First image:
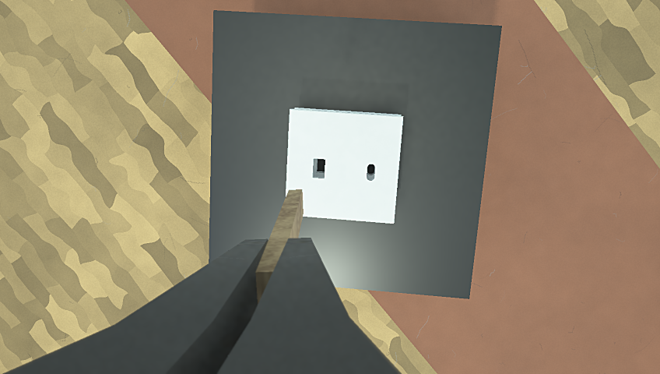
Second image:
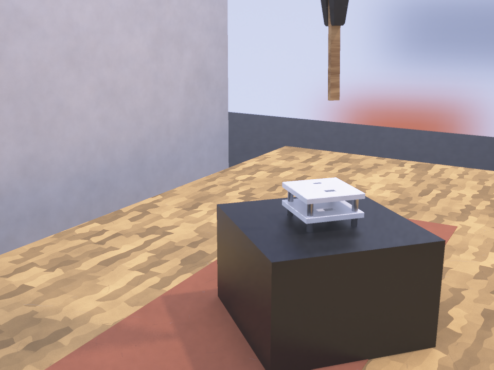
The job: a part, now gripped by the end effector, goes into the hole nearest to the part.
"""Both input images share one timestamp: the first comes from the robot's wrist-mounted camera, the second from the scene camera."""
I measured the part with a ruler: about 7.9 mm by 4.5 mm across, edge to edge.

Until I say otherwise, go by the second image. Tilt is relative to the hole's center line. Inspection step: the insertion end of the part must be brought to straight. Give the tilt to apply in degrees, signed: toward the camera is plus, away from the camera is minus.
-4°
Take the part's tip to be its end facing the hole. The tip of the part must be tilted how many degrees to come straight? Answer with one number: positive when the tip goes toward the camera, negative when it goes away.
-4°
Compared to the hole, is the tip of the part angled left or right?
Right.
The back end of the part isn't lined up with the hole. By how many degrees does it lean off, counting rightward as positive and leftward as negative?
-2°
